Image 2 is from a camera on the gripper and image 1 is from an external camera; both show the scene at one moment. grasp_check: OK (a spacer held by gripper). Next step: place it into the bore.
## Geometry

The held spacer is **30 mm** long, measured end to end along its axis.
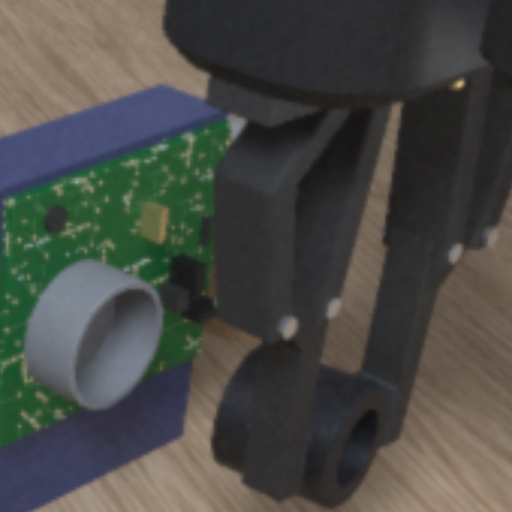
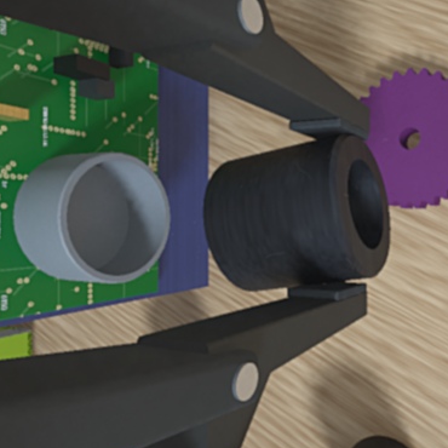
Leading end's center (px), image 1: (245, 405)
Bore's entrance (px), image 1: (117, 346)
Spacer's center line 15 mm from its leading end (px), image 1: (300, 426)
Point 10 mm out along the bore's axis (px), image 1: (146, 361)
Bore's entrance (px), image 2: (122, 217)
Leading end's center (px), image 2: (249, 225)
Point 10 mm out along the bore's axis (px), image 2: (150, 218)
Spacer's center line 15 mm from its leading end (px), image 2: (305, 215)
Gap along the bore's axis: 42.5 mm
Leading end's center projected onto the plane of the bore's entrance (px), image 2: (115, 223)
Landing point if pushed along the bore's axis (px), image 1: (114, 341)
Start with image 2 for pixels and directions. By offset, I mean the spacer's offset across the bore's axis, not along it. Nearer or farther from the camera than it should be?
nearer
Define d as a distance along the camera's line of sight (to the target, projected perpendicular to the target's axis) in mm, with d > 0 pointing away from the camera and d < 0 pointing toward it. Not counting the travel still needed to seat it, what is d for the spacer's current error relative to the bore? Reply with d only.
-2.1
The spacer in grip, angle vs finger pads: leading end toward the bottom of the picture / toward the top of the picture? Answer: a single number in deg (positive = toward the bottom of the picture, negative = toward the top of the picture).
9
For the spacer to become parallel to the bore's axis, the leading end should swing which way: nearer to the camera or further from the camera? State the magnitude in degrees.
0°
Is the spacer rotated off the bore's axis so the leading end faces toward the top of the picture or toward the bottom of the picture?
Down
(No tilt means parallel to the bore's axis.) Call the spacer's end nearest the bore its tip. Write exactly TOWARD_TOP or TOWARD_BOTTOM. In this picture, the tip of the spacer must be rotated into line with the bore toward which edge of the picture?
TOWARD_TOP
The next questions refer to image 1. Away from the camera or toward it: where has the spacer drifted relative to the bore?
Toward it
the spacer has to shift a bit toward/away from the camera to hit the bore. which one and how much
away, 2.4 mm
